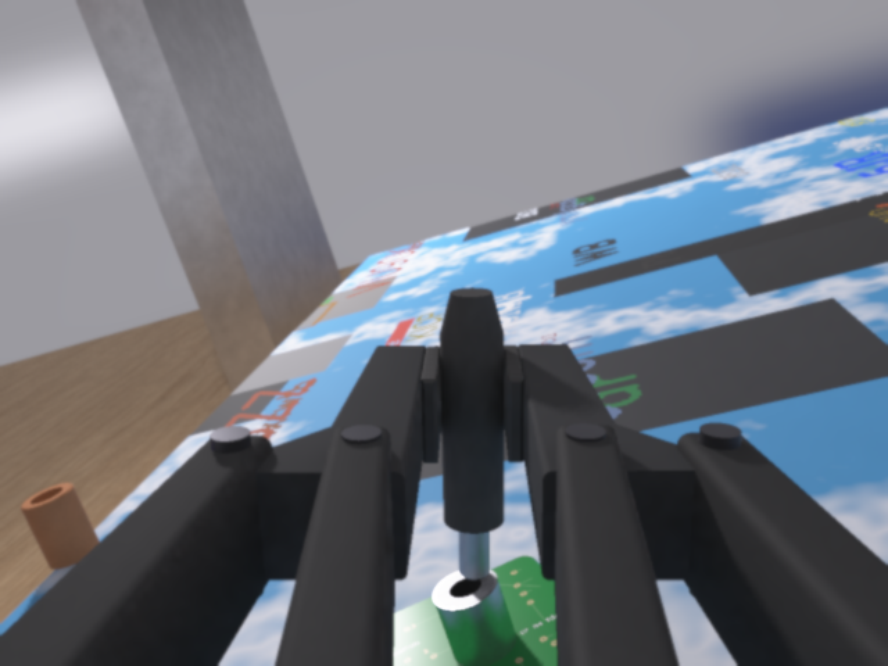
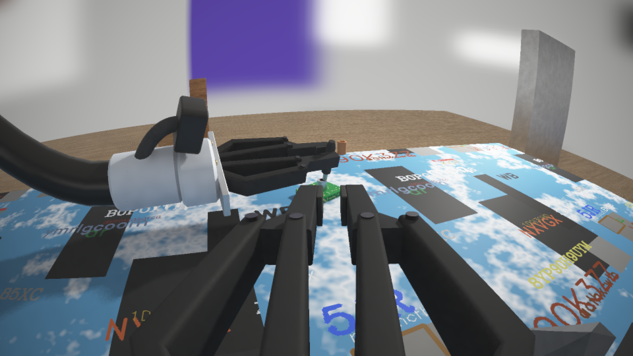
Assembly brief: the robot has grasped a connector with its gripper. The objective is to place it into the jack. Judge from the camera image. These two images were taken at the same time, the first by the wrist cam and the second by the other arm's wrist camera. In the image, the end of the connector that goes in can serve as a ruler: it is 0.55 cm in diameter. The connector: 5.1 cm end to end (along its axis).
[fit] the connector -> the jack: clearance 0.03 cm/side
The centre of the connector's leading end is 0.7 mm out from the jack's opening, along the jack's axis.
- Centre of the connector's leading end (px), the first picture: [474, 574]
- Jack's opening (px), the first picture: [465, 587]
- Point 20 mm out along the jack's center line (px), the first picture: [430, 488]
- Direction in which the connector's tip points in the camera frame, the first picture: [0.02, 0.96, 0.27]
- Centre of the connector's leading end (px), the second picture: [324, 179]
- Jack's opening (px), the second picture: [322, 179]
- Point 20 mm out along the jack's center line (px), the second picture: [322, 163]
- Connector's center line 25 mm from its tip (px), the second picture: [328, 161]
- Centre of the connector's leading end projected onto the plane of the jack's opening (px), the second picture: [324, 180]
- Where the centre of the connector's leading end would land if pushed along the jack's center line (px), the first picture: [475, 577]
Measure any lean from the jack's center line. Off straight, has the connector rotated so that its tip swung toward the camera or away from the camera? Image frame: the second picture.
Away from the camera
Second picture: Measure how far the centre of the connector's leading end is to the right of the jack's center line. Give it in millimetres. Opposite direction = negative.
3
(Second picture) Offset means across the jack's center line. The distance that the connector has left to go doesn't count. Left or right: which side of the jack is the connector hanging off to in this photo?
right
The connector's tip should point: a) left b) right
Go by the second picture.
b
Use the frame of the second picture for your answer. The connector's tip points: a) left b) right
a
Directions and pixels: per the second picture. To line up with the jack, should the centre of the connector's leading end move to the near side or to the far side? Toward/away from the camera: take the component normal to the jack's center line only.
Far side
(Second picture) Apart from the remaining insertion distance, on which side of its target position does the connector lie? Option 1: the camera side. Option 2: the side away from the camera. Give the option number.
1
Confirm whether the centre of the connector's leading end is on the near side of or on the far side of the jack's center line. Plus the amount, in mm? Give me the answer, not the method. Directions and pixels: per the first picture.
2 mm to the far side
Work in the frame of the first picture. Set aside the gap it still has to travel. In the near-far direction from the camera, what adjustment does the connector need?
Move it nearer the camera.
